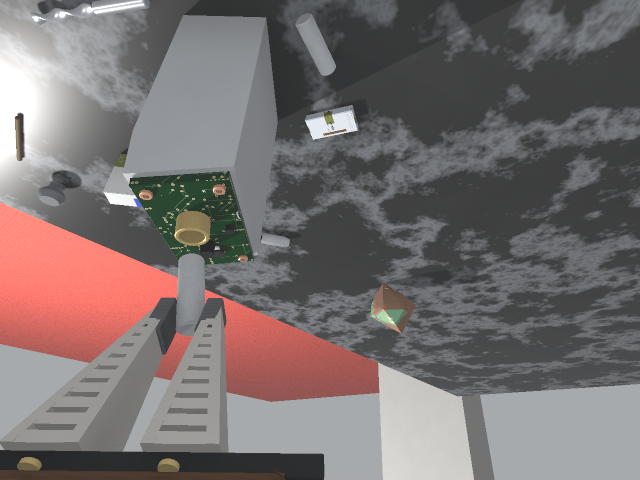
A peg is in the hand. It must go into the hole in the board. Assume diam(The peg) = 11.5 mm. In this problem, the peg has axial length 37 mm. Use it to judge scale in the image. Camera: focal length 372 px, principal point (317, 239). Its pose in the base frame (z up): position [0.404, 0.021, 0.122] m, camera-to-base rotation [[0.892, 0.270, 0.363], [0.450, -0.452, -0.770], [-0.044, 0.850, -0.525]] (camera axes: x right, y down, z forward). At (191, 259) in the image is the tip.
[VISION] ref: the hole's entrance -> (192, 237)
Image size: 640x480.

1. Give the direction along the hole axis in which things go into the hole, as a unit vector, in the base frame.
[-0.12, -0.06, -0.99]

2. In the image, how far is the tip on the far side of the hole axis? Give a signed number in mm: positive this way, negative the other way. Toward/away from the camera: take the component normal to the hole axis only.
1

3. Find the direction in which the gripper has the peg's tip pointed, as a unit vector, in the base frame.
[-0.15, -0.27, -0.95]

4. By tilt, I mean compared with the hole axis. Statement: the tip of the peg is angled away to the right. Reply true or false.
false

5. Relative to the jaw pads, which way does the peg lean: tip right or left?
left

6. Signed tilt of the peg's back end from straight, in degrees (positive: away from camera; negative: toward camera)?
-12°

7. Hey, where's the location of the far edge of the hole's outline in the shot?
(191, 243)

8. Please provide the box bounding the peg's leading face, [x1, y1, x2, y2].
[180, 253, 202, 266]

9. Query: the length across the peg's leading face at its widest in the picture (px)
21

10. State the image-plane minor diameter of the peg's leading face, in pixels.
13

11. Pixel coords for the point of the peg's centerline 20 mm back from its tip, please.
(191, 295)

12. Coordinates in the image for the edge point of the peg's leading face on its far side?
(191, 266)

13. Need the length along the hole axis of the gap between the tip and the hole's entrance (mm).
12

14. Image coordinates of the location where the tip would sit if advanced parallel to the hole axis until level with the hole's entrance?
(193, 238)

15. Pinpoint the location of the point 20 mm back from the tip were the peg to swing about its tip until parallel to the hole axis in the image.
(187, 299)

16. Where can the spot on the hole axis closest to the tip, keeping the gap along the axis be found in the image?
(190, 258)
